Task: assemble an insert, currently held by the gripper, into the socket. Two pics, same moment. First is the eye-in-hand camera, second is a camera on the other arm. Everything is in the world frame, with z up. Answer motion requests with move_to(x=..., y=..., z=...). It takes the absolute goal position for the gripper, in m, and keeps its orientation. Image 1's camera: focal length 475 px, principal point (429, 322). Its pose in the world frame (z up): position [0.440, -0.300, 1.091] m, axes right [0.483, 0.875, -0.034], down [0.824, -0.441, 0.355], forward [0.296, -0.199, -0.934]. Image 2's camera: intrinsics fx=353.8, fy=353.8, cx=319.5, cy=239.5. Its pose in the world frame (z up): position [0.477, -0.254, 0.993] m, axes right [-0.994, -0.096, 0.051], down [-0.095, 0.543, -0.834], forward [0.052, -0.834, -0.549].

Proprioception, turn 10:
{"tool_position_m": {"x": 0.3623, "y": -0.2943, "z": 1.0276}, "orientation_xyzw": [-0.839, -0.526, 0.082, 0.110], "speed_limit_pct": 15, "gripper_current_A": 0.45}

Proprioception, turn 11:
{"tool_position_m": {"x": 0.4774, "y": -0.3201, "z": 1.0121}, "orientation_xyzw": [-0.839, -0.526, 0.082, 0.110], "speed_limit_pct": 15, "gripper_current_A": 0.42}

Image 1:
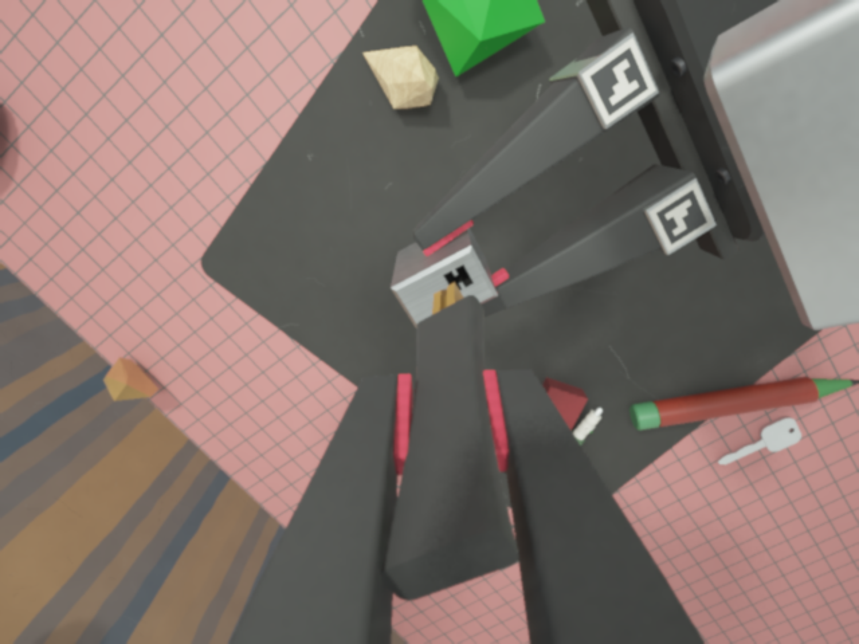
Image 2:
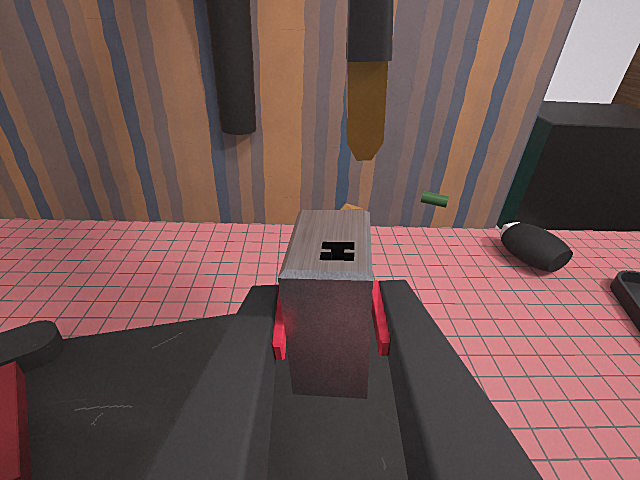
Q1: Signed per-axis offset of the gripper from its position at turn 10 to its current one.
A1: {"x": 0.1151, "y": -0.0258, "z": -0.0155}
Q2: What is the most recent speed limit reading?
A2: 15%
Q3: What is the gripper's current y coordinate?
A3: -0.3201 m
